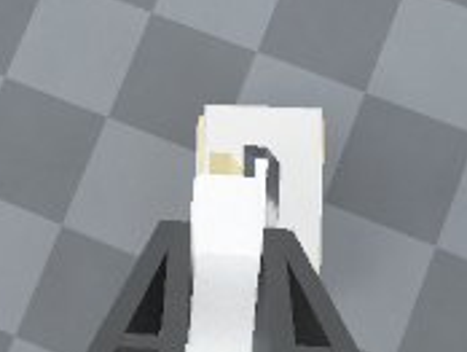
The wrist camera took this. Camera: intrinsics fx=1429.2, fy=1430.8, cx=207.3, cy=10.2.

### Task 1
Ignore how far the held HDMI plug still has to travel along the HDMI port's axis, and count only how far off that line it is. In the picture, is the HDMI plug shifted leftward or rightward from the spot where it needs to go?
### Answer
It's shifted leftward.
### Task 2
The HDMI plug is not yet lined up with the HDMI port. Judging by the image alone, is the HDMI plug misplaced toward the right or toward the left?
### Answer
Toward the left
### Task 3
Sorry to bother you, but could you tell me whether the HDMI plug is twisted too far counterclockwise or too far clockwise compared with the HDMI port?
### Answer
Clockwise
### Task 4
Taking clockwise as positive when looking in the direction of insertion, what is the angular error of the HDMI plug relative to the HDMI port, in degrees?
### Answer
2.4°
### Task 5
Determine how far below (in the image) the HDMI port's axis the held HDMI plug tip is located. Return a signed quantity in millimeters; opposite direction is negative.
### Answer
0.9
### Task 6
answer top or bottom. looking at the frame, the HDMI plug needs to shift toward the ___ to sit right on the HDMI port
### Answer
top
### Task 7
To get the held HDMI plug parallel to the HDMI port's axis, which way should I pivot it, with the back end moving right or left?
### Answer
Left
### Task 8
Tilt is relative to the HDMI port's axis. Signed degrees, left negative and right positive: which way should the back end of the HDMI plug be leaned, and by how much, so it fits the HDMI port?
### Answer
-1.5°
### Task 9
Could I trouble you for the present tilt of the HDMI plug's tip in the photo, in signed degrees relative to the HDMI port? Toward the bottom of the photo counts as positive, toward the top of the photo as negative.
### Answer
-31.1°
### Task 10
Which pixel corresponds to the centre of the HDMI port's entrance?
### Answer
[260, 200]
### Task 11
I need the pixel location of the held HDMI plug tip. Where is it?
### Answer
[222, 202]
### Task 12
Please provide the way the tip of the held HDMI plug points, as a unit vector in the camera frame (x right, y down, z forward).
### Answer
[0.01, -0.29, 0.96]
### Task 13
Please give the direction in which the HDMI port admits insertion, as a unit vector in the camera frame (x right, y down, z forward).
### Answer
[0.04, 0.24, 0.97]
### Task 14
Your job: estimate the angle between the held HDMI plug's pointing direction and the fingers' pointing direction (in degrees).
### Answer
0.0 degrees
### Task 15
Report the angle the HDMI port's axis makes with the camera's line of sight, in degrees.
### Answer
6.5 degrees
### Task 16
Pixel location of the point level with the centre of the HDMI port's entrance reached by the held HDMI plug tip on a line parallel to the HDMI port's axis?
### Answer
[223, 206]
